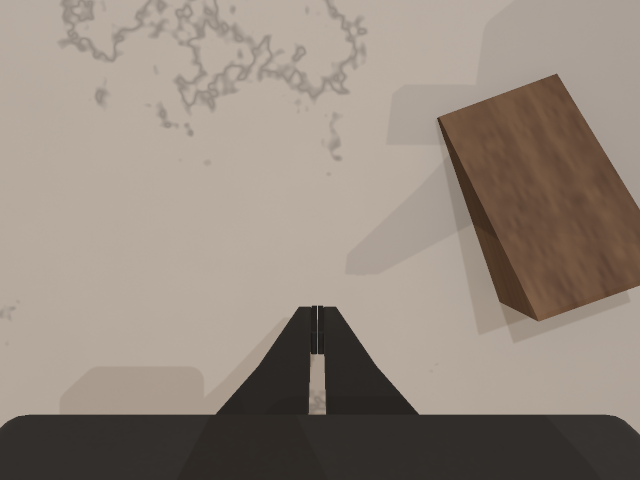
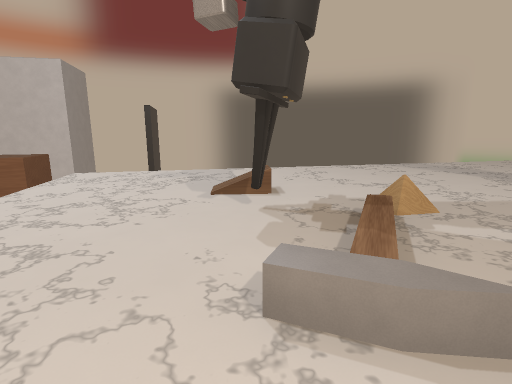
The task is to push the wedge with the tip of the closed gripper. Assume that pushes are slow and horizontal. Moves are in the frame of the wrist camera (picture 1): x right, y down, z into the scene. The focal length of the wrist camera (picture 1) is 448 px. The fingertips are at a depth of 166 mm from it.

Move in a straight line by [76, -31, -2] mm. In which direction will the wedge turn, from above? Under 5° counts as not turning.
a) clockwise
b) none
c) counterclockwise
b

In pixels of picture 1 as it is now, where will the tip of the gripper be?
[524, 231]

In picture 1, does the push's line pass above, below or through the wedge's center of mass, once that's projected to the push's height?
Through it

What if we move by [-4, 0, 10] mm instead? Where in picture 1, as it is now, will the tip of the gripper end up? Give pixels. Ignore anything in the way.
[306, 311]
